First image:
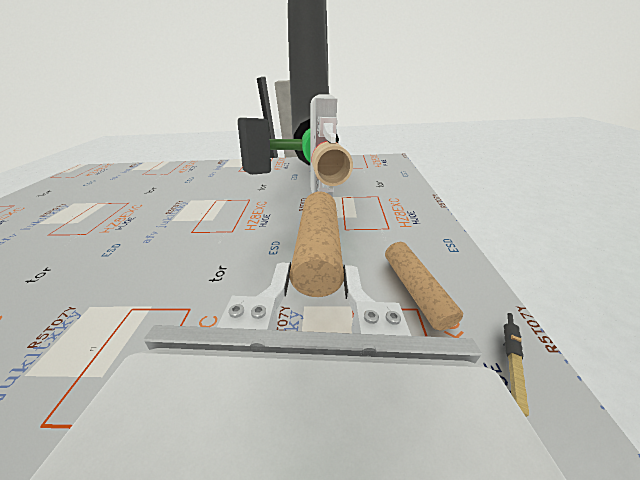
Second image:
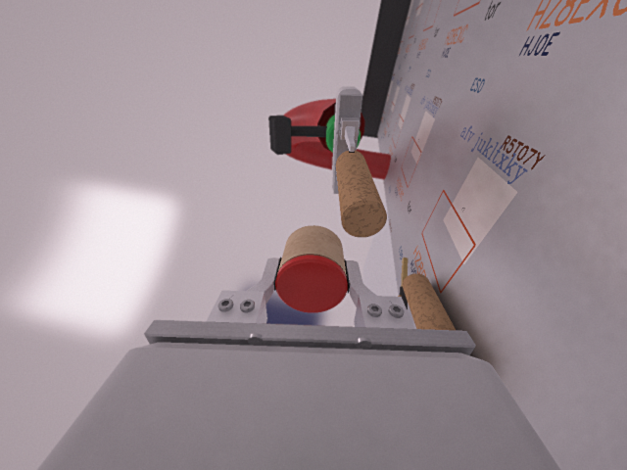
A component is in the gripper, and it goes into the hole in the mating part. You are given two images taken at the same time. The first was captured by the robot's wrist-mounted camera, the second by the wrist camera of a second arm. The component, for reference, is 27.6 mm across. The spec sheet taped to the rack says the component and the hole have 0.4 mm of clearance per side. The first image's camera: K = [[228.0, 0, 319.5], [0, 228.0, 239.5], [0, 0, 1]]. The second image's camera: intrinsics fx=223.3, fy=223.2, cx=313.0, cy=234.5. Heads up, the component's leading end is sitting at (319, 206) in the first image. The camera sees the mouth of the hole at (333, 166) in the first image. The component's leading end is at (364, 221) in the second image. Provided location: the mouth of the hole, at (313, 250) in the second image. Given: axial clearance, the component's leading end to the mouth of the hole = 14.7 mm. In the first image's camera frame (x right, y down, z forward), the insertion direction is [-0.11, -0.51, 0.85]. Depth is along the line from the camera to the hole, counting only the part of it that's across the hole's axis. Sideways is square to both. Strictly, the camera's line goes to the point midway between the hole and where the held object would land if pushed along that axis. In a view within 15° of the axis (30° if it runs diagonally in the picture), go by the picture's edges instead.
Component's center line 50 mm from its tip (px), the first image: (318, 234)
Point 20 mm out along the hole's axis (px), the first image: (338, 173)
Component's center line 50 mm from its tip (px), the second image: (355, 185)
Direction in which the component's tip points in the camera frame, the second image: [-0.04, 0.61, -0.79]
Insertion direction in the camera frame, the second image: [-0.04, 0.51, -0.86]
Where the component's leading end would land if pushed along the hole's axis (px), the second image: (368, 233)
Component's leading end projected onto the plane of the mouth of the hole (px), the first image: (318, 200)
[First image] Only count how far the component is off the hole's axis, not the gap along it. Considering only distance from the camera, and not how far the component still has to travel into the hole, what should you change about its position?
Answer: Move it closer to the camera
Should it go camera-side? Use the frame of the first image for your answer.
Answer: Yes.
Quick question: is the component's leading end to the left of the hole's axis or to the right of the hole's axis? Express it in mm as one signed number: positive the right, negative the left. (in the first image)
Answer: -24.3
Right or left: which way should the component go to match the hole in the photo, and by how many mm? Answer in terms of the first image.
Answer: Right, 24.3 mm
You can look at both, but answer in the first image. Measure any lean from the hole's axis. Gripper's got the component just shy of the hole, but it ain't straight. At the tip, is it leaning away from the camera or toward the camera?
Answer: Away
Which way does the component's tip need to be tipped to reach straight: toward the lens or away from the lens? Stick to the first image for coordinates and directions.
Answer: Toward the lens, by 3°.
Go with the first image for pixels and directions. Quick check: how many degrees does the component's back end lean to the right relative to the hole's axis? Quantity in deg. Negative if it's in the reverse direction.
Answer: -7
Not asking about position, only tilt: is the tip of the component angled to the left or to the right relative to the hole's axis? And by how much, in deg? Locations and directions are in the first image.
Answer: Right, 7°
